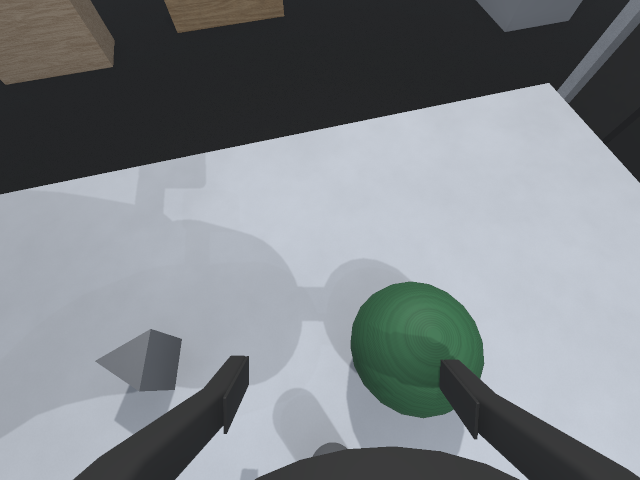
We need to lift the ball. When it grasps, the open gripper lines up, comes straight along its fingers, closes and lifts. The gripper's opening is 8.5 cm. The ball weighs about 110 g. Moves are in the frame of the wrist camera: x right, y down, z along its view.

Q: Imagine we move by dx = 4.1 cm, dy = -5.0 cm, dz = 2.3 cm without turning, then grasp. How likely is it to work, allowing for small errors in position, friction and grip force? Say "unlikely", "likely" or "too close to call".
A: unlikely
